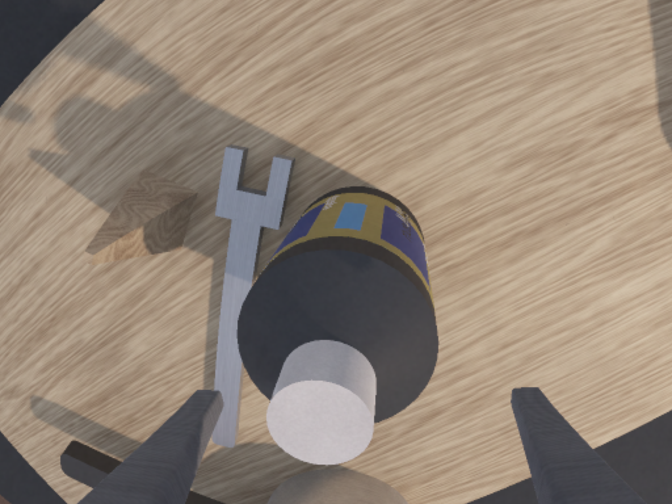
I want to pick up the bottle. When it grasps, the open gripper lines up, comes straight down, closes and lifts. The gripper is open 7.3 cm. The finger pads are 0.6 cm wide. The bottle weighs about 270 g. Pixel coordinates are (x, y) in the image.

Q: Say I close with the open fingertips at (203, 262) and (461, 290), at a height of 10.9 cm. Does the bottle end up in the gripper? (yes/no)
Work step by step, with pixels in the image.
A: Way in: clear.
Between the pads: nothing. They close 0.9 cm to the side of it.
Answer: no
